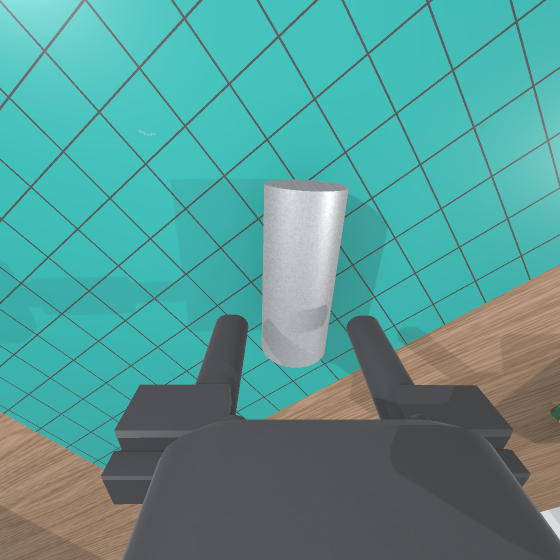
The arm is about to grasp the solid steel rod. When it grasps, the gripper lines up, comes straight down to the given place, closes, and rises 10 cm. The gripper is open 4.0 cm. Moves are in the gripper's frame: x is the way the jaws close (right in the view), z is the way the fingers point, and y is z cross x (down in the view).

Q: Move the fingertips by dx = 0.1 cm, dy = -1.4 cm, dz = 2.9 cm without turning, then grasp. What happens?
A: It's held firmly, and lifts cleanly.

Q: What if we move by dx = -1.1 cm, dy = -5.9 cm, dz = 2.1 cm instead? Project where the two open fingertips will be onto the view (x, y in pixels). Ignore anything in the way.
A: (220, 165) and (323, 167)

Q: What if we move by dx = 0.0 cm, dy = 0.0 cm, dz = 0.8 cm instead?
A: (250, 313) and (341, 313)
